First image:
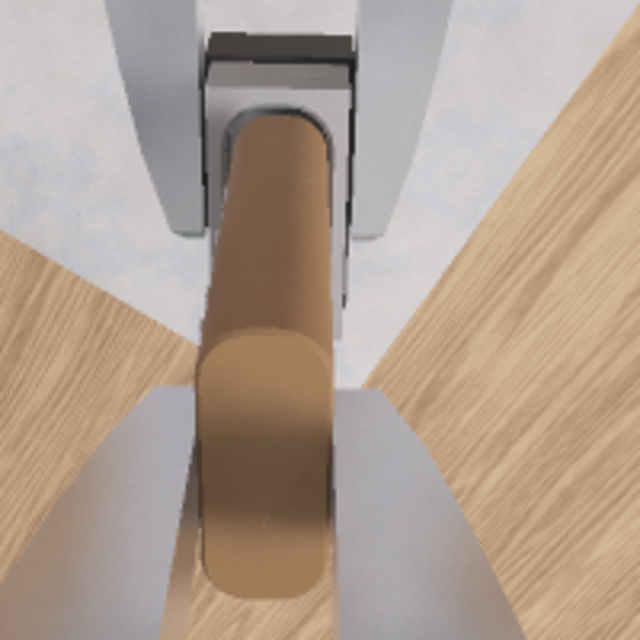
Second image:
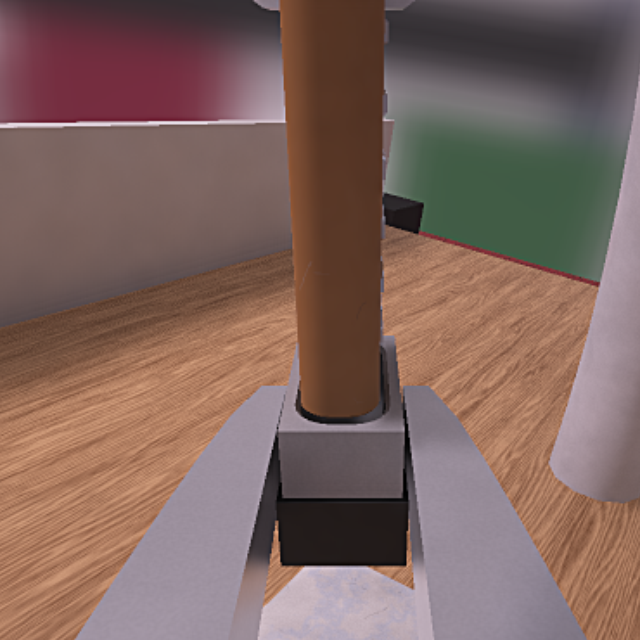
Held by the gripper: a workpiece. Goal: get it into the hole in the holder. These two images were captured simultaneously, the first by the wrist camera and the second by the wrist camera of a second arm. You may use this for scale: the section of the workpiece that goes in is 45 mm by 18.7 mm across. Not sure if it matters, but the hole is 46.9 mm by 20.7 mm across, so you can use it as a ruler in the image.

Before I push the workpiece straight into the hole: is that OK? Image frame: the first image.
Yes. It's lined up and straight, so push it straight in.
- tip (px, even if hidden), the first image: (280, 222)
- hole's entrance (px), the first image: (277, 221)
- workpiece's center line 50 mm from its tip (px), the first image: (273, 328)
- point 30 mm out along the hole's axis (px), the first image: (273, 280)
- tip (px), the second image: (341, 375)
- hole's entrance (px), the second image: (344, 376)
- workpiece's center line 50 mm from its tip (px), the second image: (338, 173)
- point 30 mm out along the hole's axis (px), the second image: (342, 263)
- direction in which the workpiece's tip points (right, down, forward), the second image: [0.00, 0.86, 0.50]
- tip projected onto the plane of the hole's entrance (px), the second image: (342, 376)
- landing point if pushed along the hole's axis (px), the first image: (280, 221)
